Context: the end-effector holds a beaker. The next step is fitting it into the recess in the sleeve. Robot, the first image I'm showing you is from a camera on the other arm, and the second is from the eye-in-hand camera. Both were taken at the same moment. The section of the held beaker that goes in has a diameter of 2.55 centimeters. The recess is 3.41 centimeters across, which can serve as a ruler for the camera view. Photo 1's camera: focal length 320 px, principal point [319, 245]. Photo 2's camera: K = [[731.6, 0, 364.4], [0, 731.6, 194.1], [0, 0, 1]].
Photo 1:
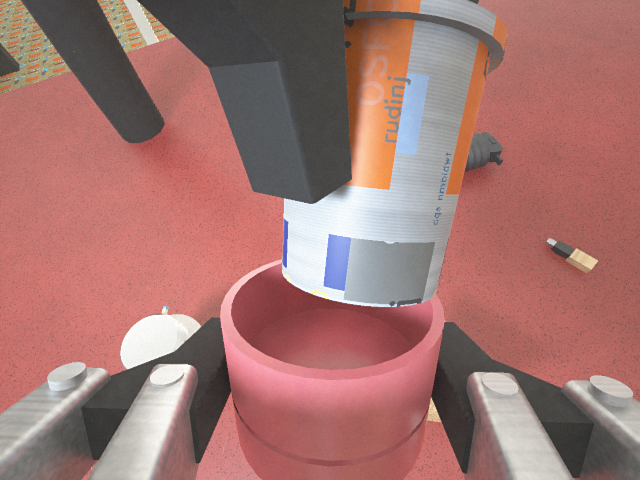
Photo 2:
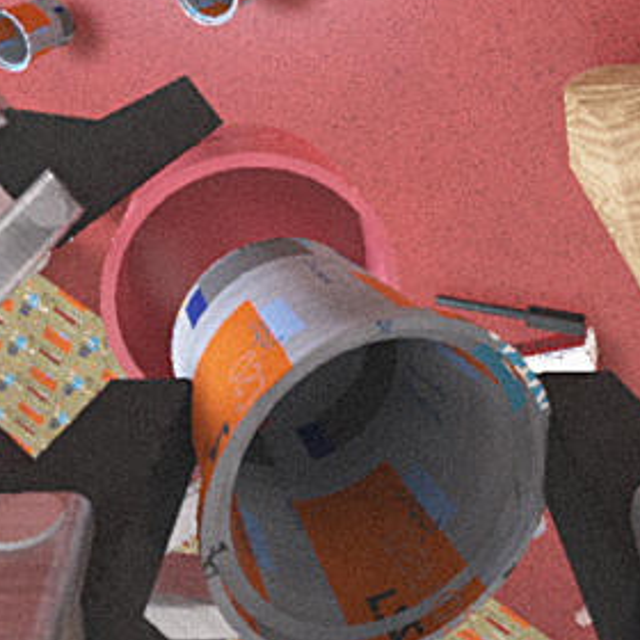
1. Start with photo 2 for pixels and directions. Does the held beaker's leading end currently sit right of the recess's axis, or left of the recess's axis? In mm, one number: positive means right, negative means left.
2.0

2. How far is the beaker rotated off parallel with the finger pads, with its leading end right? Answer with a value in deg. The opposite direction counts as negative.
-21

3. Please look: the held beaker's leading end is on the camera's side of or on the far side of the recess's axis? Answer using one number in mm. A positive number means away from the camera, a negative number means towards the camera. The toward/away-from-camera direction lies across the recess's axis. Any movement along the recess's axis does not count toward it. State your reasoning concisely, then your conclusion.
Photo 2: leading end at [278, 338], recess at [255, 298]
Photo 1: leading end at [357, 274], recess at [331, 297]
Let g be the gap along the axis, d the offset away from photo 2's camera, and s the offset to the right in photo 2
s ≈ 2.0 mm
In photo 2 it looks 5.3 mm out along the axis: 0.36 g + 0.93 d - 0.03 s = 5.3
In photo 1 it looks 3.8 mm out along the axis: 0.85 g - 0.25 d + 0.47 s = 3.8
Solving: g = 4.5 mm, d = 4.0 mm
Final answer: 4.0

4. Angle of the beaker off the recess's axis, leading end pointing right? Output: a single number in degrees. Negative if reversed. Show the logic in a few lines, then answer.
Leading end at [278, 338]
30 mm back along its center line: [372, 468]
If it were straight, that would be at [307, 486]
The difference has a component of 67.7 px right
At about 11.89 px/mm, that's 67.7 / 11.89 = 5.7 mm
Its tail end leans asin(5.7 / 30) = 11° that way, so its leading end points left
Final answer: -11
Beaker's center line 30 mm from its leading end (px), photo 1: [382, 81]
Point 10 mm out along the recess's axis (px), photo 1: [331, 244]
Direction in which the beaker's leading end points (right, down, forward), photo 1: [-0.09, 0.97, 0.23]
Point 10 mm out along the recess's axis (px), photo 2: [259, 329]
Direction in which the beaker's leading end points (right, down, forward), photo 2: [-0.37, -0.19, 0.91]
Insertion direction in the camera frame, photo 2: [-0.19, -0.22, 0.96]
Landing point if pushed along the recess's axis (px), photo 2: [276, 323]
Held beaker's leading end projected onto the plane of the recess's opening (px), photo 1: [356, 297]
